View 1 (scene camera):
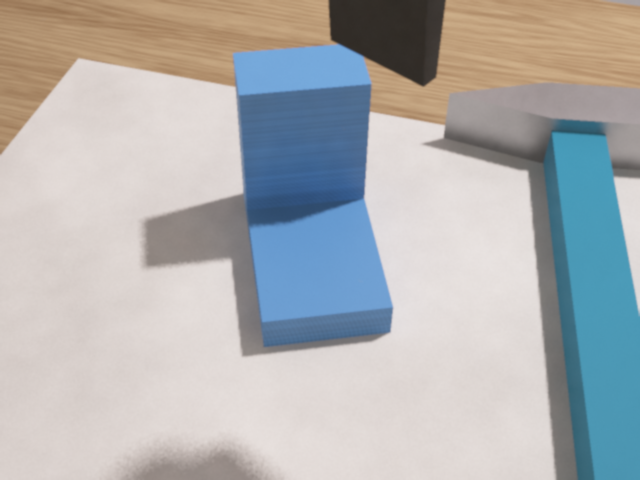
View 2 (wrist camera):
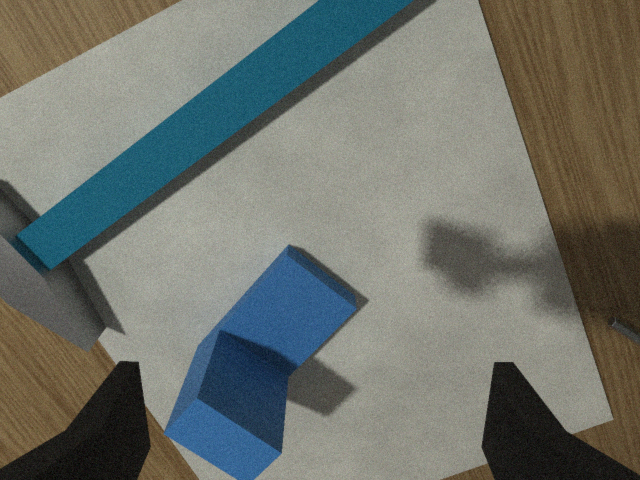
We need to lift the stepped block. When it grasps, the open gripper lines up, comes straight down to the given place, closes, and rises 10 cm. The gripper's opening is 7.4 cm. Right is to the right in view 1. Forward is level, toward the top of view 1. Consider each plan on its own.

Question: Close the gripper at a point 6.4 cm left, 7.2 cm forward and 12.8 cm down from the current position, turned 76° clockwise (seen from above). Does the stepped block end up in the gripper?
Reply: No

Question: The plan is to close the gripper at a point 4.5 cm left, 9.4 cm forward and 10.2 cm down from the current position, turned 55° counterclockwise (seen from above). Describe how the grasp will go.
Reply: It's held firmly, and lifts cleanly.

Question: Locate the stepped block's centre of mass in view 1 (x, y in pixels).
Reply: (306, 182)

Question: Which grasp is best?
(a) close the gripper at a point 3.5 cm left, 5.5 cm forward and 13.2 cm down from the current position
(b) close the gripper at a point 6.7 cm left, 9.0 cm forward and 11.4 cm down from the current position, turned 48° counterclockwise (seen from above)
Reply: (b)

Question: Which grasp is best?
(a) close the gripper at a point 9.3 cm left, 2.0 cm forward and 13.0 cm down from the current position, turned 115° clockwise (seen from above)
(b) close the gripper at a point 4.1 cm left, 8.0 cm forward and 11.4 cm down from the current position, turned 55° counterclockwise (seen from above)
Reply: (b)

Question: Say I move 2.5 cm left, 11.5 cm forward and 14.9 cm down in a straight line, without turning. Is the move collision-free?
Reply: No
